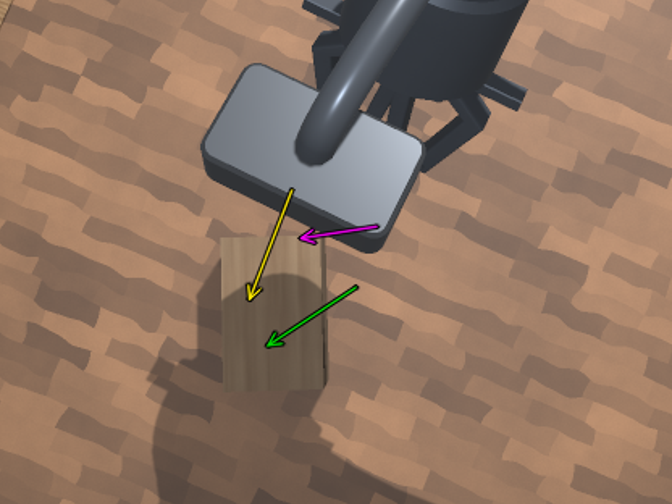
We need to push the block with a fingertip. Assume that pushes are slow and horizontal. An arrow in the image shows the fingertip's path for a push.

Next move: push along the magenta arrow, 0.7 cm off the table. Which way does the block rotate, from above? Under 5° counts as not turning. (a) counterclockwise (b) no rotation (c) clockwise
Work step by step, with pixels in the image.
The push goes from (377, 226) to (301, 238).
In the image, it goes mostly left.
The center of mass is at (276, 310).
The push's line passes above the center of mass.
Pushing left, above the center of mass, turns it counterclockwise.
Answer: a
